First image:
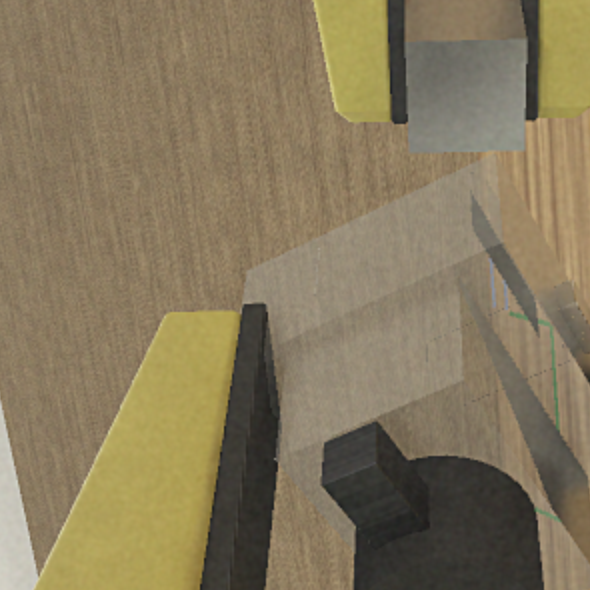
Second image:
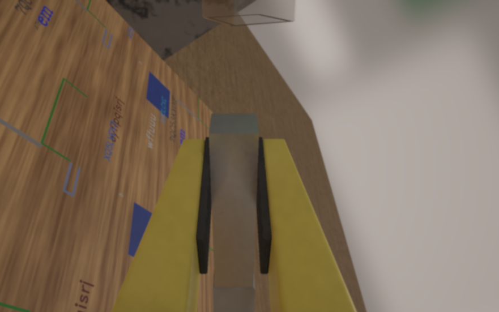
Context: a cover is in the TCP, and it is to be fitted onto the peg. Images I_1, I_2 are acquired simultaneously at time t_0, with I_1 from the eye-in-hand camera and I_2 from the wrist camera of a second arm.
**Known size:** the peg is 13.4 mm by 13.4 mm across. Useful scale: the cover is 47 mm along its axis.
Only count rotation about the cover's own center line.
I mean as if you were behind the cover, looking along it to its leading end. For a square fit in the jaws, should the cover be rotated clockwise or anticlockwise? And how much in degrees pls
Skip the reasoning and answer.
clockwise, 27°
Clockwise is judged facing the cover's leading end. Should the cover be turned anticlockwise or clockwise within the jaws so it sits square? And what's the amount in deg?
anticlockwise, 27°
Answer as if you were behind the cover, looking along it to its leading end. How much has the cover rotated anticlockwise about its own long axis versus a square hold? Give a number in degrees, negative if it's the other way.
27
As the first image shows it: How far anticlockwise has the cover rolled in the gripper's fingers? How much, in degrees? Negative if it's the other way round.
27
